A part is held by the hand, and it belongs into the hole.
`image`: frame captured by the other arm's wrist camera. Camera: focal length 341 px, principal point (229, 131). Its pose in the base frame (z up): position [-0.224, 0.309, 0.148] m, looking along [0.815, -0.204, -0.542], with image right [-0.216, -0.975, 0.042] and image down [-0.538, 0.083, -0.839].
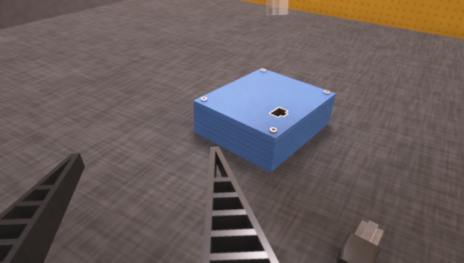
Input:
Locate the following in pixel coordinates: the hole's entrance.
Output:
(278, 112)
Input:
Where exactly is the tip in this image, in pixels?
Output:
(277, 15)
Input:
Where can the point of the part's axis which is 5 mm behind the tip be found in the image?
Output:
(277, 6)
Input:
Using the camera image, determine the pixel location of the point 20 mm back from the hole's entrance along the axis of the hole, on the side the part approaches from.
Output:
(282, 86)
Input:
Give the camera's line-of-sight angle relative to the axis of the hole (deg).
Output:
61°
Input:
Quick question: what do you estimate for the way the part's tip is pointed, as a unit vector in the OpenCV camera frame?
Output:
[0.03, 0.93, 0.38]
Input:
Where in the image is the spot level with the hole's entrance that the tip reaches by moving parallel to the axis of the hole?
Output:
(266, 110)
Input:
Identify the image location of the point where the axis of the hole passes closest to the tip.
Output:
(291, 16)
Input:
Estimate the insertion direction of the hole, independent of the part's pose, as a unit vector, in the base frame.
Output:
[0.00, 0.00, -1.00]
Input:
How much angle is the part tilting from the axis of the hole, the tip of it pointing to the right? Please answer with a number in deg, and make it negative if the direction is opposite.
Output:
6
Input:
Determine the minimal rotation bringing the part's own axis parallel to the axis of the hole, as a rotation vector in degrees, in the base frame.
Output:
[2, -11, 0]
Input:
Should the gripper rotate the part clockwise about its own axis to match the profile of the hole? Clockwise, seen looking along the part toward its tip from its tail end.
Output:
No
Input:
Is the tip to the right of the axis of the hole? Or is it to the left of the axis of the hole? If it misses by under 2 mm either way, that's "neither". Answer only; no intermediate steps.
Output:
Left
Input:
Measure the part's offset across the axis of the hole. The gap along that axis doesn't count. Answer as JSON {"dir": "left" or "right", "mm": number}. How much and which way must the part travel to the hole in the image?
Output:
{"dir": "right", "mm": 9.0}
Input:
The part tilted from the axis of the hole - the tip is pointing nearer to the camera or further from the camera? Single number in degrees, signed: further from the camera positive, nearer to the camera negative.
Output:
-10
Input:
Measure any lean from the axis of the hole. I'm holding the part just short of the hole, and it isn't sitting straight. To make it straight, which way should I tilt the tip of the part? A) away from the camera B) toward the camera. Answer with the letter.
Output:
A
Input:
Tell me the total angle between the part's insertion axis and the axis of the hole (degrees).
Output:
11°
